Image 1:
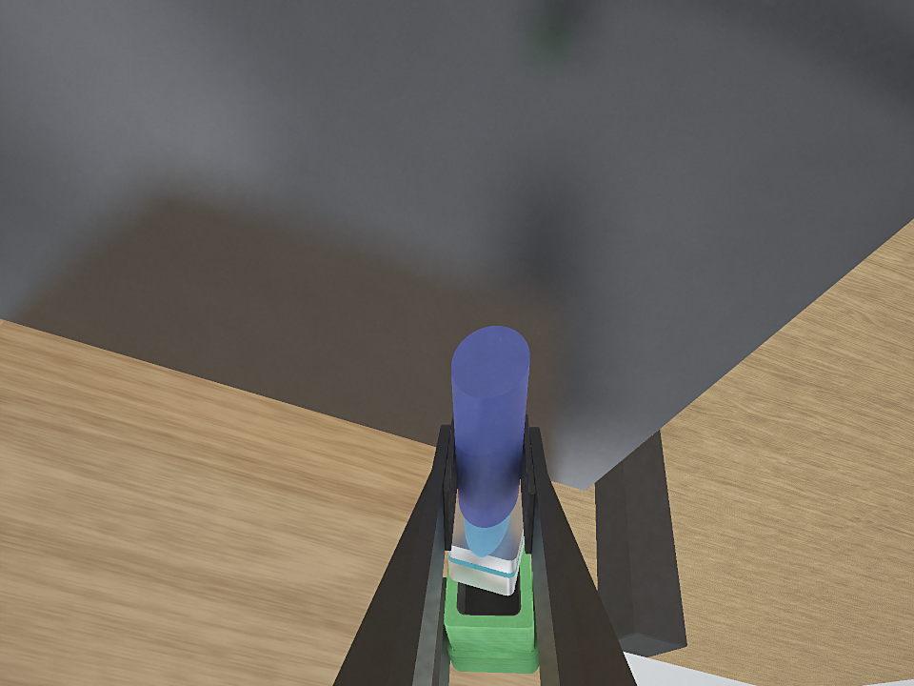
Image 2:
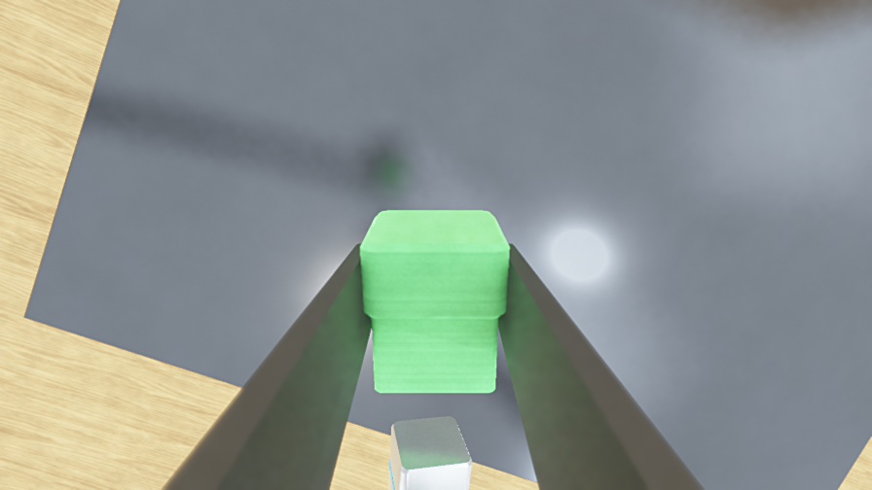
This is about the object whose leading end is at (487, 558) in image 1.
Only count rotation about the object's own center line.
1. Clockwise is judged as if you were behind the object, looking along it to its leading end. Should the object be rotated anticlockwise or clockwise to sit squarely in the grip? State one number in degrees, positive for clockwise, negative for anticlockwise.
-13.3
